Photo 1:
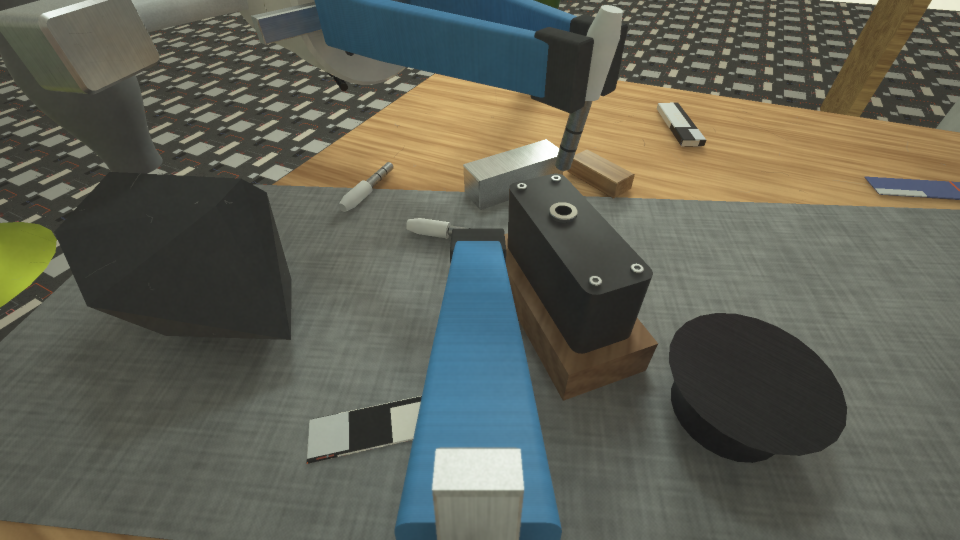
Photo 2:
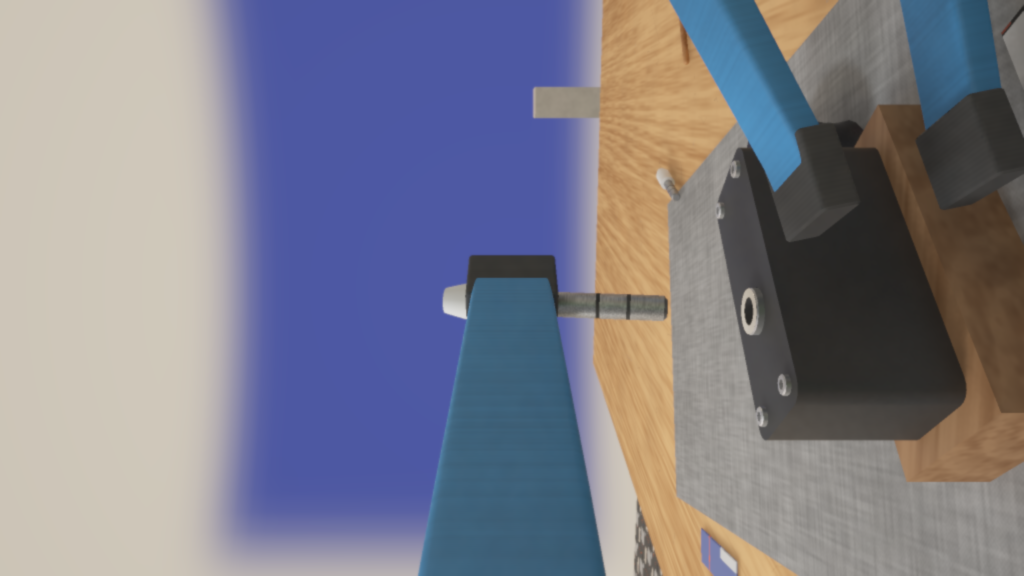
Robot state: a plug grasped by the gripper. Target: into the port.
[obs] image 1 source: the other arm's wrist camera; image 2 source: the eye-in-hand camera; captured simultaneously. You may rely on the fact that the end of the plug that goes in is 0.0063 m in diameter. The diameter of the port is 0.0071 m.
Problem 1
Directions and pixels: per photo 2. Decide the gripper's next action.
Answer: Tilt the plug's back end 2° toward the bottom of the picture and 9° toward the viewer, pivoting on its tip. Move the plug 1 mm toward the bottom of the picture and 3 mm away from the viewer. Then push it straight in.
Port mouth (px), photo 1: (563, 210)
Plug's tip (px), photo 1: (561, 167)
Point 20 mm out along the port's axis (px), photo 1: (569, 169)
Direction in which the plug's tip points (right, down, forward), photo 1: [-0.12, 0.66, 0.74]
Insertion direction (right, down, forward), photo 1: [0.03, 0.71, 0.70]
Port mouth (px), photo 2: (748, 311)
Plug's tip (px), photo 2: (667, 308)
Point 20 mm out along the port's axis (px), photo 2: (668, 311)
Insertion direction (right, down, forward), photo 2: [1.00, 0.00, 0.00]
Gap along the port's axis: 21 mm
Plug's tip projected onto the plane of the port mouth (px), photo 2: (752, 308)
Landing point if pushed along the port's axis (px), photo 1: (556, 210)
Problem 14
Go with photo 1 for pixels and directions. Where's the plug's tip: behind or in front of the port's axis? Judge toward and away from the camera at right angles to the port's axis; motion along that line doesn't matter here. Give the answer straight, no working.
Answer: In front
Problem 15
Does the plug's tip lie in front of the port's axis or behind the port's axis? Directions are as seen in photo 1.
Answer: In front
